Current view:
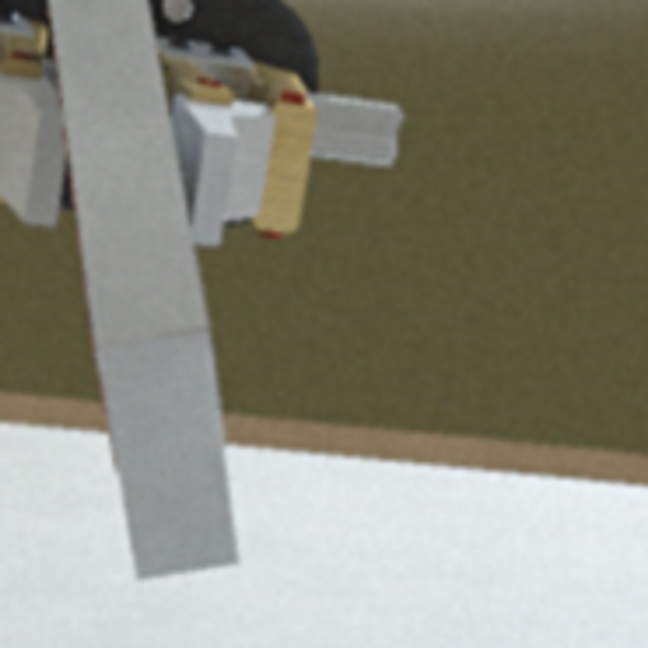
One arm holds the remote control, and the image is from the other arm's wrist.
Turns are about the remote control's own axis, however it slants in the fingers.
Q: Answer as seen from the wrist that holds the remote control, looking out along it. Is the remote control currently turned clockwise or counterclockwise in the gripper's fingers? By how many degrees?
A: clockwise, 19 deg
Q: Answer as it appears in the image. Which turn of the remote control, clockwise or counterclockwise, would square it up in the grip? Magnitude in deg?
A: clockwise, 19 deg
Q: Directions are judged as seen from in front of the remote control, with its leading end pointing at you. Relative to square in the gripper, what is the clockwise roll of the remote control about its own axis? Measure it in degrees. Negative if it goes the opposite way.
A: -19
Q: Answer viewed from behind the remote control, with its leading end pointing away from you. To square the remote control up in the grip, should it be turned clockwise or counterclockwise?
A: counterclockwise
